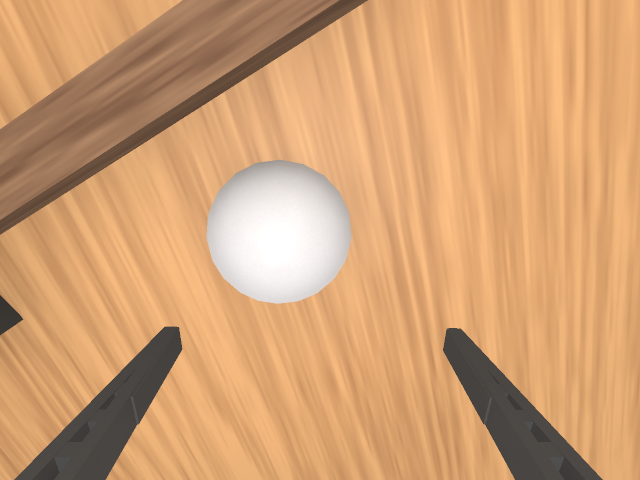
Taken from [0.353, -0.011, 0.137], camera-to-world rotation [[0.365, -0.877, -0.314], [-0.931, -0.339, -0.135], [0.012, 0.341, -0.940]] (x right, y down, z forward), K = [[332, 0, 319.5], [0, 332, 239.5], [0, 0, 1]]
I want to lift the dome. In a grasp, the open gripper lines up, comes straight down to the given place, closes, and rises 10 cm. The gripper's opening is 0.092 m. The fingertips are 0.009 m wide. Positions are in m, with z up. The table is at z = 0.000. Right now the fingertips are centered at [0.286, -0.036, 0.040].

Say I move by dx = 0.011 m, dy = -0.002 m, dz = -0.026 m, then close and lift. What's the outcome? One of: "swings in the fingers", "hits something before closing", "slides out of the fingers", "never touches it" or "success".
slides out of the fingers

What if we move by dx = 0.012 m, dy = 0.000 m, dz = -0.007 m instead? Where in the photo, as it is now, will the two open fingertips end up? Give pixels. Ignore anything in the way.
[196, 298] and [453, 300]

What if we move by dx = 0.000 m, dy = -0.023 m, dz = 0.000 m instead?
[244, 357] and [500, 358]

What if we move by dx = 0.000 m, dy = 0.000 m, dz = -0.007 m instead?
[188, 326] and [438, 327]

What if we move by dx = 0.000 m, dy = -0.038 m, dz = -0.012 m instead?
[288, 348] and [518, 349]

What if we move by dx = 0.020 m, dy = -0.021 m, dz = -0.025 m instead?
[266, 277] and [489, 279]

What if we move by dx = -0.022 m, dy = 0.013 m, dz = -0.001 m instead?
[134, 372] and [384, 373]
